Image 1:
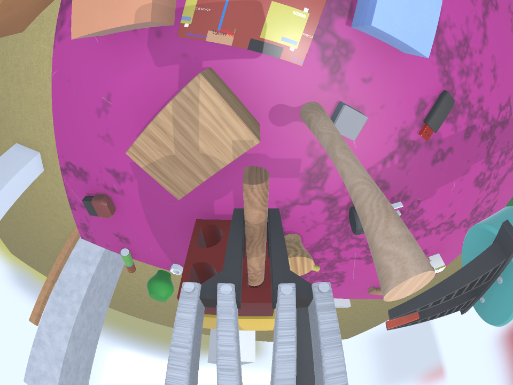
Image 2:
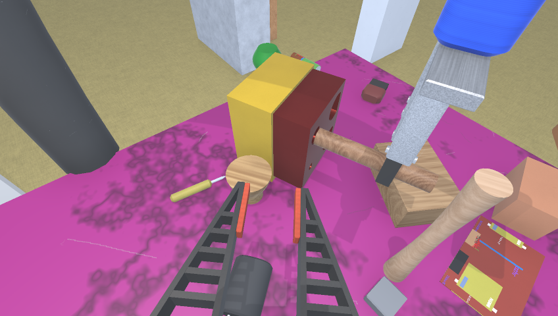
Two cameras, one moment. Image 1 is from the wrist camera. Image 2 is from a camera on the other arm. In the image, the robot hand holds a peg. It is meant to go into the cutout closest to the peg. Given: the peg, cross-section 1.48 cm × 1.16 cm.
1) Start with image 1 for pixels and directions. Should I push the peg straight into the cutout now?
Yes. It's lined up and straight, so guide it straight in.
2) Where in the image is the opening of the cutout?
(254, 278)
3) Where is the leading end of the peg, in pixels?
(254, 277)
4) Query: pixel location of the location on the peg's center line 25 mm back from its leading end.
(254, 260)
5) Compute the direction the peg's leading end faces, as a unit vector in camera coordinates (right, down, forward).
[0.00, 0.78, 0.63]
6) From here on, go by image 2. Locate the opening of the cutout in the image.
(315, 135)
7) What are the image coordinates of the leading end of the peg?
(317, 136)
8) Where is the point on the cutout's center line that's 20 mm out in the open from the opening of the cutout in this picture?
(338, 144)
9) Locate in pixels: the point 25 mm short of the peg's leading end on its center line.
(345, 147)
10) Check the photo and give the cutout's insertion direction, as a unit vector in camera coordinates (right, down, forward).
[-0.87, -0.39, 0.31]
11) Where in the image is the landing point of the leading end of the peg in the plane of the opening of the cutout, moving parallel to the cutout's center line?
(315, 135)
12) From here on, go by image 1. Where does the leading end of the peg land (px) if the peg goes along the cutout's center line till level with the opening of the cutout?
(254, 278)
